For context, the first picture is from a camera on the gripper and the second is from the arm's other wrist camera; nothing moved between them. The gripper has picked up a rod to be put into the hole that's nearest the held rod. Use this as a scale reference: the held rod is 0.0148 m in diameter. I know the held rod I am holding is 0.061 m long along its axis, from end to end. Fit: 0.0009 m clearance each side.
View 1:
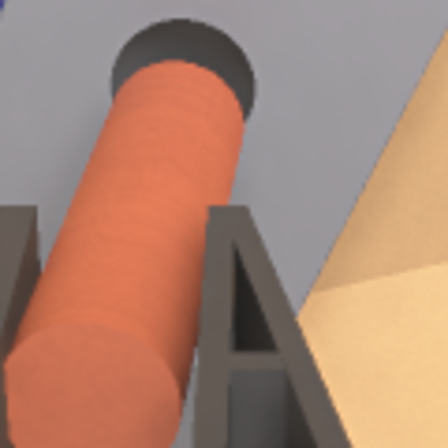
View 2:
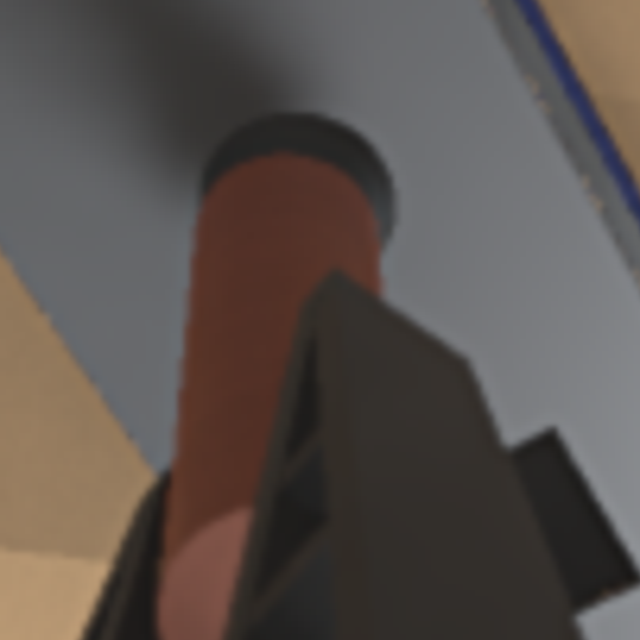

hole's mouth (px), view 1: (182, 88)
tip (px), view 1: (176, 126)
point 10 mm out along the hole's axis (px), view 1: (176, 121)
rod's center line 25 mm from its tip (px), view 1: (147, 219)
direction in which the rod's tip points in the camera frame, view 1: [0.07, -0.45, 0.89]
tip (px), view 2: (286, 241)
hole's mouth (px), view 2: (297, 205)
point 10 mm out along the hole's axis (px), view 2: (293, 250)
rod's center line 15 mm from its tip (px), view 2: (286, 313)
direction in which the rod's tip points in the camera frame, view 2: [-0.07, -0.45, 0.89]
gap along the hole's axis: 9.3 mm
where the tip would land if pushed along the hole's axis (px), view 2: (290, 199)
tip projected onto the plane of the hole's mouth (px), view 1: (182, 94)
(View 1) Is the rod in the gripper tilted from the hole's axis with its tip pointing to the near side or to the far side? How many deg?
1° to the far side
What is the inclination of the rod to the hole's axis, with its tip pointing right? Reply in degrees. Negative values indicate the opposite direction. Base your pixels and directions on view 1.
2
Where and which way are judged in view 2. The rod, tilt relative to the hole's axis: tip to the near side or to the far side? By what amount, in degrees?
1° to the far side
